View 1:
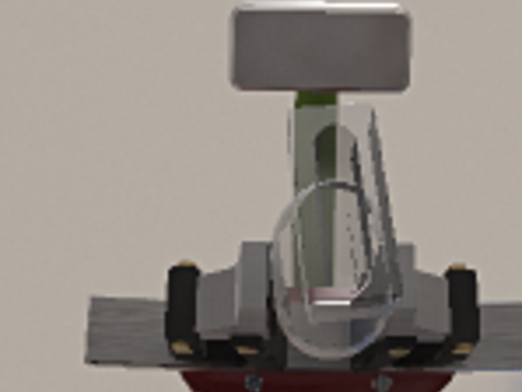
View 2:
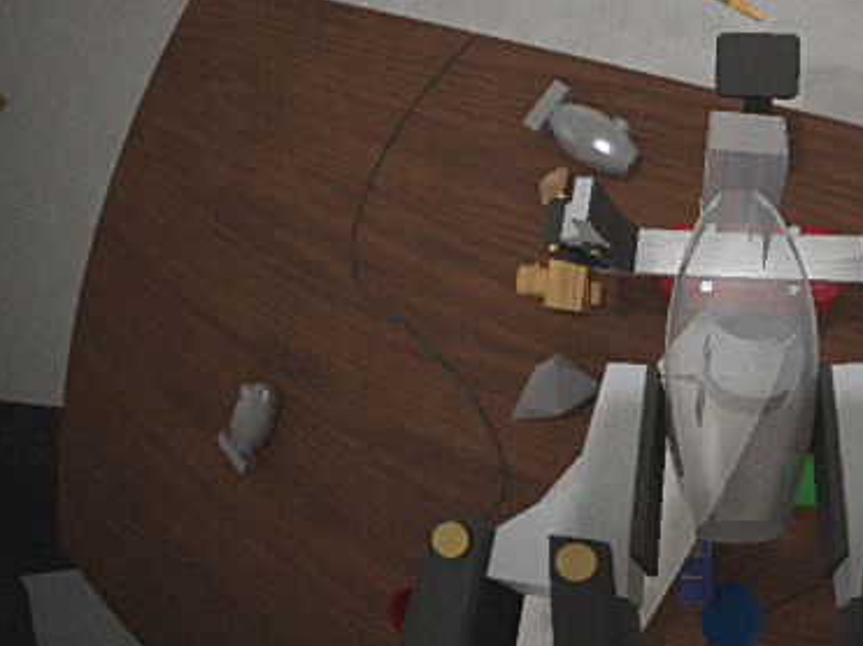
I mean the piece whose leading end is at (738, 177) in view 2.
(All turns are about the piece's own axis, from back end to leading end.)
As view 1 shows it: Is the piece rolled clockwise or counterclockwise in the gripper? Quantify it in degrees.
counterclockwise, 6°
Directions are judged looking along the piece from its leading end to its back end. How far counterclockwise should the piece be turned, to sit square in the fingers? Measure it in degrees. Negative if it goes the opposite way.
-6
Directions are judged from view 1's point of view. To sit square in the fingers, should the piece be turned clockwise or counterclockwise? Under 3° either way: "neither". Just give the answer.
clockwise
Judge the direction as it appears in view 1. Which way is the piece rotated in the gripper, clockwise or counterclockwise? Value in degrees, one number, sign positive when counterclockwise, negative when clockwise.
+6
